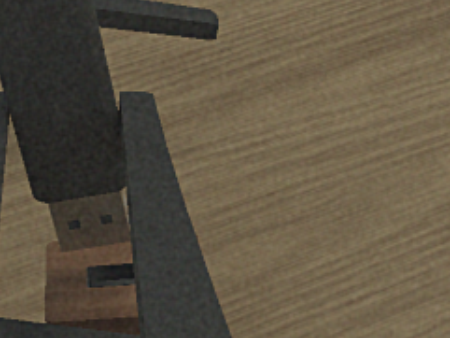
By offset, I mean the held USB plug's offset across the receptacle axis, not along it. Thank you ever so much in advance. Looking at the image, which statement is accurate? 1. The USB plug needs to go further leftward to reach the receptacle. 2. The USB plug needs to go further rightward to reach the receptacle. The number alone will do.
2
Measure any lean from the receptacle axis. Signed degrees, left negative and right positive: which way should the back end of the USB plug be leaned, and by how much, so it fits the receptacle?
+7°
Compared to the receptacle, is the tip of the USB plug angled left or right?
Right.
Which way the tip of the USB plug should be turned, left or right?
It should be turned to the left.
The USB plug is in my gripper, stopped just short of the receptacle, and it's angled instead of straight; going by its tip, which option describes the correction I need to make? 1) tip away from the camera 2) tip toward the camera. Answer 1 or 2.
2
